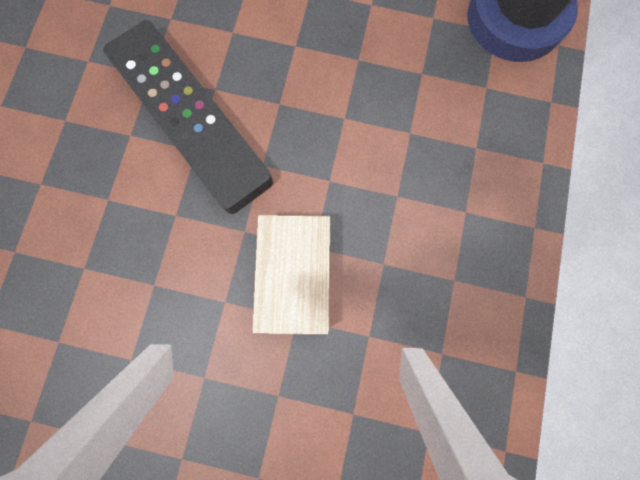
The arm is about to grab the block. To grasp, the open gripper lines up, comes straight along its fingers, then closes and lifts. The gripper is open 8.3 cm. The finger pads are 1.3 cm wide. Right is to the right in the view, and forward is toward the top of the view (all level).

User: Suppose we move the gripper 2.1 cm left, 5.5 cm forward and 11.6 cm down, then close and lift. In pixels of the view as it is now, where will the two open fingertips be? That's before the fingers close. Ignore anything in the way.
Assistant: (216, 251) and (329, 253)

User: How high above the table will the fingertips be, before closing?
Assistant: 2.5 cm

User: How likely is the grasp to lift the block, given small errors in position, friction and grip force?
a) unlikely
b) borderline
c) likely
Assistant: b

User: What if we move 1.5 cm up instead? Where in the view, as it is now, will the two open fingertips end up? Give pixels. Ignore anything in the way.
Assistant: (151, 371) and (412, 375)

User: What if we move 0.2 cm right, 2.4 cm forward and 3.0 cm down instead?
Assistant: (209, 294) and (387, 297)

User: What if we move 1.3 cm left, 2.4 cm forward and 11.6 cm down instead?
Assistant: (225, 293) and (340, 295)

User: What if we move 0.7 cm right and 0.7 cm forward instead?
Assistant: (192, 340) and (418, 343)
